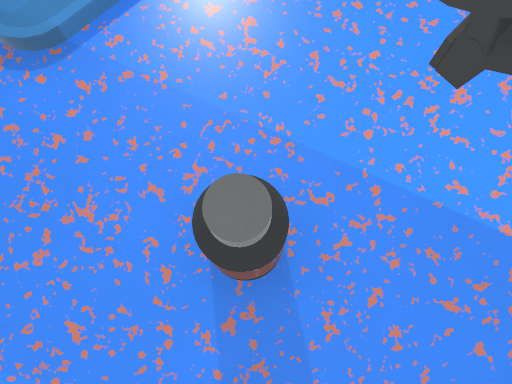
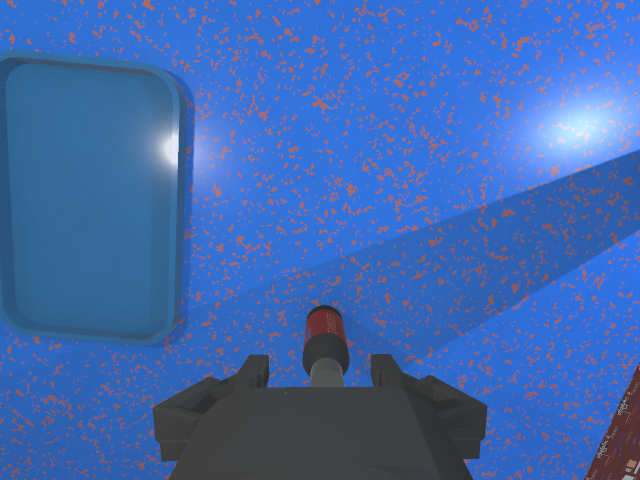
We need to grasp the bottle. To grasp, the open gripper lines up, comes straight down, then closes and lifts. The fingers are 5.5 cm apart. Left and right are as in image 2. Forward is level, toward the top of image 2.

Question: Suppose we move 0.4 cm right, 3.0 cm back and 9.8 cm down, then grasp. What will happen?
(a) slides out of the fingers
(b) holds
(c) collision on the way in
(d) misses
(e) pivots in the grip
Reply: d

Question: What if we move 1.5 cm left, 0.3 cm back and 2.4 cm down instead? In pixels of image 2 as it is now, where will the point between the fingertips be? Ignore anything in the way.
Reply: (296, 349)

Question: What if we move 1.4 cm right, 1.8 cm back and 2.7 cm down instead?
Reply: (342, 368)

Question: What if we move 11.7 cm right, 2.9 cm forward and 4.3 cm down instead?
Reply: (494, 288)

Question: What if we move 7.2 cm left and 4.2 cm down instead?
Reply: (213, 331)

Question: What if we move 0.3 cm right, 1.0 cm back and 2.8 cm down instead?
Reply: (325, 355)

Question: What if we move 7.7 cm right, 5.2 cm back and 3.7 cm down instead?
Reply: (431, 406)

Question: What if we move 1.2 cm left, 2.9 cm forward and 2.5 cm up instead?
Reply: (294, 334)

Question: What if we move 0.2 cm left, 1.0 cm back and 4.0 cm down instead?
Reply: (317, 347)
